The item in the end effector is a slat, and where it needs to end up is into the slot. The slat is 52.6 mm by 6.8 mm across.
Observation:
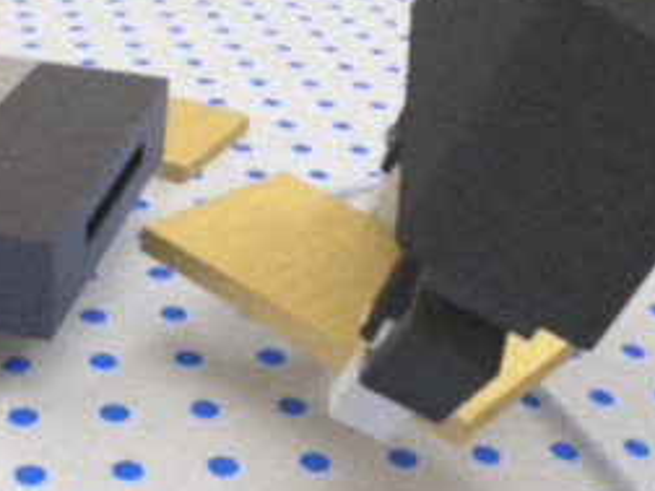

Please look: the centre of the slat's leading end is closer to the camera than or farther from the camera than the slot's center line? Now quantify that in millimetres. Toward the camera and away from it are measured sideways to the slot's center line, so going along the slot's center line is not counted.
Unclear from this view: somewhere between 2.0 mm closer and 11.0 mm farther. I'd look again from closer, or from another side.
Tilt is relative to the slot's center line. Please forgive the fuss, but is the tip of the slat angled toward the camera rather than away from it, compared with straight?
No
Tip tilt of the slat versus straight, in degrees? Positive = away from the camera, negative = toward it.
+25°
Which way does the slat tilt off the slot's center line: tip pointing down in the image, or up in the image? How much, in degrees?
16° up
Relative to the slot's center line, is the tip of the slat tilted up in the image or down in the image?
Up
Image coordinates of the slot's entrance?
(117, 190)
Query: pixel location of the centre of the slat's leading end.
(214, 207)
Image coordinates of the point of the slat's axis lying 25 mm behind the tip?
(294, 251)
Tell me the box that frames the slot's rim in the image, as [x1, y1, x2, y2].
[85, 137, 144, 252]
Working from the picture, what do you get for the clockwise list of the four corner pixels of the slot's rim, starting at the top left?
(144, 137), (143, 162), (85, 252), (86, 223)
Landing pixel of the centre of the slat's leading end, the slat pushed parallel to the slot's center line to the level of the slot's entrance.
(117, 190)
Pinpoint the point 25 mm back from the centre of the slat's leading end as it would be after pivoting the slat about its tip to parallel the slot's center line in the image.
(315, 225)
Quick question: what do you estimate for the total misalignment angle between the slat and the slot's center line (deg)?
29
